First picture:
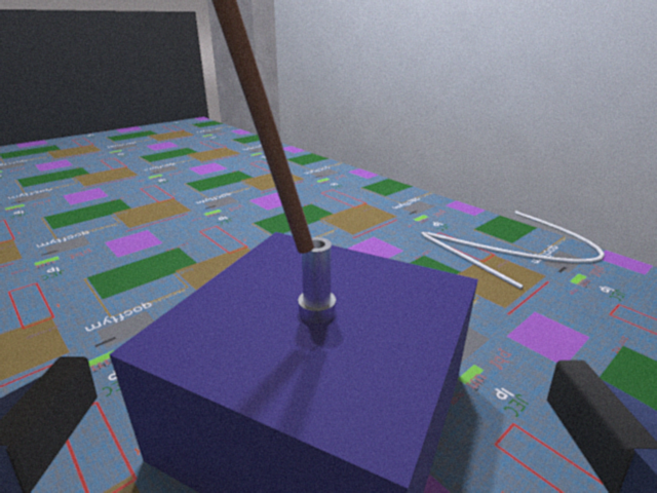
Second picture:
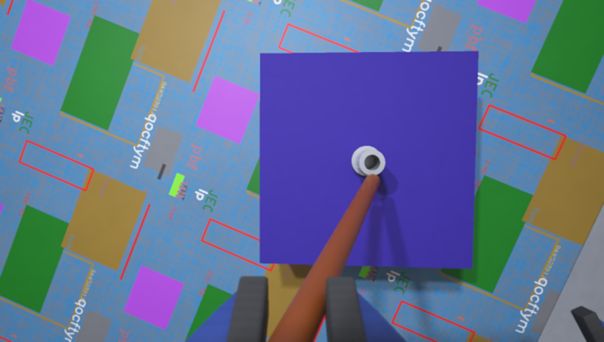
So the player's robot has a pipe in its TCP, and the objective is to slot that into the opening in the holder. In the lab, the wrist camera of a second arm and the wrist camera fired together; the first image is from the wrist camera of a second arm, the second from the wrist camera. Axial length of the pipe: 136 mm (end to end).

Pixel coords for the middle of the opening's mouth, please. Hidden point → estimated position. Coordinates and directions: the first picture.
(316, 244)
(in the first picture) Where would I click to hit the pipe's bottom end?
(306, 248)
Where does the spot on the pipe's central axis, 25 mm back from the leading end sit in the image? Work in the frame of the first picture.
(286, 190)
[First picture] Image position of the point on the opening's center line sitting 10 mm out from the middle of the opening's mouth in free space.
(316, 221)
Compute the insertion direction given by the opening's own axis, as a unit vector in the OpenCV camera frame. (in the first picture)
[0.00, 0.88, 0.47]
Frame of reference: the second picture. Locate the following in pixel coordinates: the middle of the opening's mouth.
(372, 162)
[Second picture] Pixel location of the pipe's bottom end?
(372, 181)
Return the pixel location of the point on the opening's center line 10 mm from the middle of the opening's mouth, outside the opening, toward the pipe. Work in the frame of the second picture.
(374, 163)
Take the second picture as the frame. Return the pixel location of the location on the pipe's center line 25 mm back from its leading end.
(365, 194)
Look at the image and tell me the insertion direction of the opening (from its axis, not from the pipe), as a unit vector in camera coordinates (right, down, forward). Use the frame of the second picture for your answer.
[0.07, -0.05, 1.00]
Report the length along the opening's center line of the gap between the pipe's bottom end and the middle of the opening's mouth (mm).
2
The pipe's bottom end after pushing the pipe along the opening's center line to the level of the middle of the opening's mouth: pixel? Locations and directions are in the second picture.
(372, 180)
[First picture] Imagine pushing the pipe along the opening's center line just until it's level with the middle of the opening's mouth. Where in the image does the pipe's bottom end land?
(306, 253)
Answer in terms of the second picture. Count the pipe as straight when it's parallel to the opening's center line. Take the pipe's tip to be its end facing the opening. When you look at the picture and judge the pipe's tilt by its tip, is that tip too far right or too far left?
The tip is too far right.
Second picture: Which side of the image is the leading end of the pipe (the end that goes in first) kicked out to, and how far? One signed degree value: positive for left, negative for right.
-12°
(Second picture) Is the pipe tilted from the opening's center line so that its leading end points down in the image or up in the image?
Up
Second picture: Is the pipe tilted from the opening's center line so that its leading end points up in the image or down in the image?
Up
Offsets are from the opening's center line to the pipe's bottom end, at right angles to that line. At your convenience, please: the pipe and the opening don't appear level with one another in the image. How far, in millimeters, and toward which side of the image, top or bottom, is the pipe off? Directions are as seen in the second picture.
Toward the bottom, 9 mm
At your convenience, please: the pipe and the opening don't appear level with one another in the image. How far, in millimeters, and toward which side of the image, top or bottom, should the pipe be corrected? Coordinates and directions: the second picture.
Toward the top, 9 mm
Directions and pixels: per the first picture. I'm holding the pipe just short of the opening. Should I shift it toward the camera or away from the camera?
I should shift it away from the camera.
